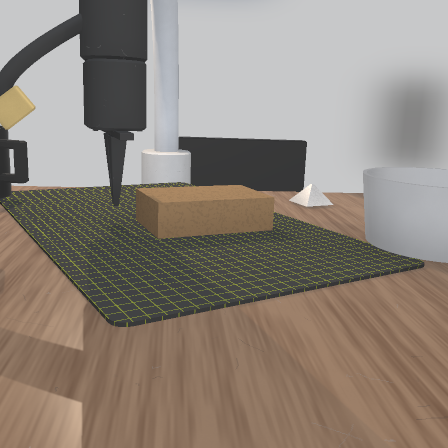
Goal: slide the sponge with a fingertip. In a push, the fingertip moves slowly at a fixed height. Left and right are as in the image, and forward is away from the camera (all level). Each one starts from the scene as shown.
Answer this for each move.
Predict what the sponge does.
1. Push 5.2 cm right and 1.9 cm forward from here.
It slides, and turns clockwise by about 15° (seen from above).
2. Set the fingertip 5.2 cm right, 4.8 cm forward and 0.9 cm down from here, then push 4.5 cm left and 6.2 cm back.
It slides, and turns counterclockwise by about 15° (seen from above).
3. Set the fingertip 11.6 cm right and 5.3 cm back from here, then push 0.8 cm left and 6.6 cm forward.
It slides, and turns counterclockwise by about 35° (seen from above).
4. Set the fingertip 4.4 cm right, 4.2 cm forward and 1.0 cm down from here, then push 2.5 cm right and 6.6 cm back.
It slides, and turns counterclockwise by about 40° (seen from above).
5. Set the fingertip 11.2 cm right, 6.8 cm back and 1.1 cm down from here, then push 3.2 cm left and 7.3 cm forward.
It slides along with almost no turn.
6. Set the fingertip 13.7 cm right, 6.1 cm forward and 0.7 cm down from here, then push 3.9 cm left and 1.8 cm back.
It slides, and turns counterclockwise by about 10° (seen from above).
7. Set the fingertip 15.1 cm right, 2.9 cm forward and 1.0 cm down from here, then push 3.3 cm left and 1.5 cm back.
It slides along with almost no turn.
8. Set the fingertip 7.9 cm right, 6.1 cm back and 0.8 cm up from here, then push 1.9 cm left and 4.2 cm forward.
It slides, and turns clockwise by about 25° (seen from above).
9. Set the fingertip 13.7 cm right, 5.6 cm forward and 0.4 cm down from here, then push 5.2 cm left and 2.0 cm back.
It slides, and turns counterclockwise by about 15° (seen from above).
